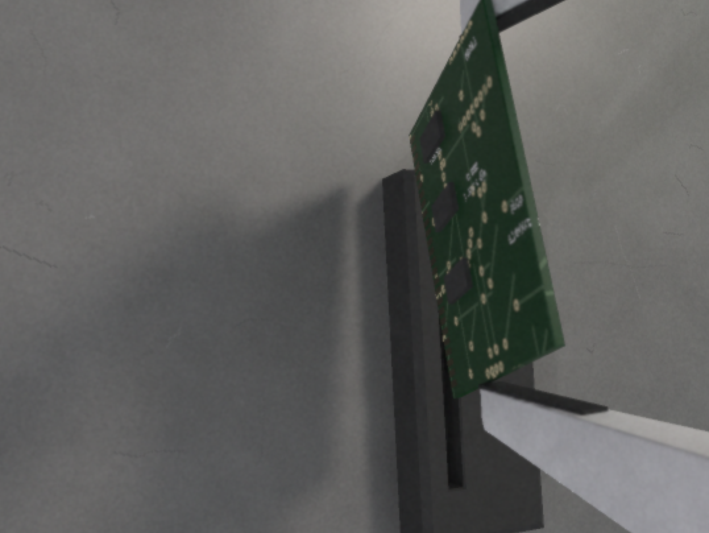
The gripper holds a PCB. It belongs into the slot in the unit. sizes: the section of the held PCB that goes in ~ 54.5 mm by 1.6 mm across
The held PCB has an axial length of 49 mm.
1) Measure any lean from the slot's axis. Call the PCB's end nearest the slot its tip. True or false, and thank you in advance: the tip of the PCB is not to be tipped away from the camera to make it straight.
True

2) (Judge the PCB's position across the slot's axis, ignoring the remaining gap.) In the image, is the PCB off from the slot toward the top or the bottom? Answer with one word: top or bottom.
top

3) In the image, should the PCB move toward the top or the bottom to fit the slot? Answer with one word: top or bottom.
bottom

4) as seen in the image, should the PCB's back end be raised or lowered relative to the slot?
it should be lowered.

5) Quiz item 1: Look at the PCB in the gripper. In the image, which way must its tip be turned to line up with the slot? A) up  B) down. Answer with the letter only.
A

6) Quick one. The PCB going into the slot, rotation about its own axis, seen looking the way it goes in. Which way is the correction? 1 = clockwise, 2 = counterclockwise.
1

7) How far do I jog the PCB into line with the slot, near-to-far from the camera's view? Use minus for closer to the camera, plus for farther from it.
+6 mm

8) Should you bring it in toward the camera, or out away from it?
Out away from it
